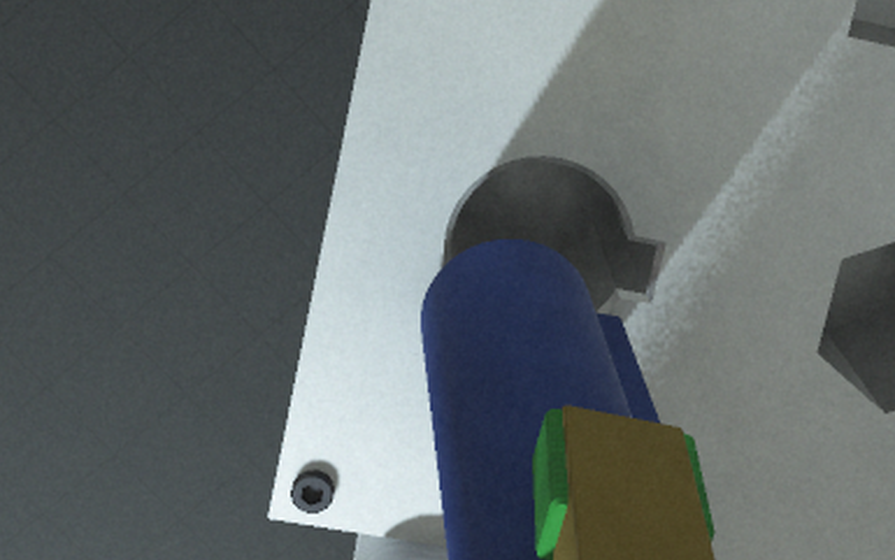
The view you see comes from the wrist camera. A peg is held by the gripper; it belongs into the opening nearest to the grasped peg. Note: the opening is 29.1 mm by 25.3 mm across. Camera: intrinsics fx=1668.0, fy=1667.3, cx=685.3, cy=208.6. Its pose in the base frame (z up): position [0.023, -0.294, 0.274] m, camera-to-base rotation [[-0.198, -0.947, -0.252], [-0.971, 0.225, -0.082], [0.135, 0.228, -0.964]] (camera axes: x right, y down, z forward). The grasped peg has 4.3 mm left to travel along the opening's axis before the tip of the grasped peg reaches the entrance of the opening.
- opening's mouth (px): (540, 249)
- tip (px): (506, 318)
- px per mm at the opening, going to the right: 7.0
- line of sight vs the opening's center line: 15°
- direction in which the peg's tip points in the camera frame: [-0.20, -0.36, 0.91]
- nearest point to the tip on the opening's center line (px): (541, 257)
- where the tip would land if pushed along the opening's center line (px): (505, 309)
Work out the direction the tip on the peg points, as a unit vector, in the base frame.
[0.15, 0.03, -0.99]
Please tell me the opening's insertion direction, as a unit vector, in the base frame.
[0.00, 0.00, -1.00]
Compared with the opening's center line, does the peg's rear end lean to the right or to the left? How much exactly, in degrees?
right, 3°
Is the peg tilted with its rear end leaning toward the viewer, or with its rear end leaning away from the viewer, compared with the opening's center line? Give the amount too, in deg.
away, 9°
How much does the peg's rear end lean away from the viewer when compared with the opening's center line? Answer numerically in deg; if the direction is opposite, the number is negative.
9
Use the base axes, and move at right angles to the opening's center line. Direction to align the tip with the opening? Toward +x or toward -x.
+x
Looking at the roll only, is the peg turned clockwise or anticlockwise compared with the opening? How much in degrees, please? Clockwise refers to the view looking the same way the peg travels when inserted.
clockwise, 1°
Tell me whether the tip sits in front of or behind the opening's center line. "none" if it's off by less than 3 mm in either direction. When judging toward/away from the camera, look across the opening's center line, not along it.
behind
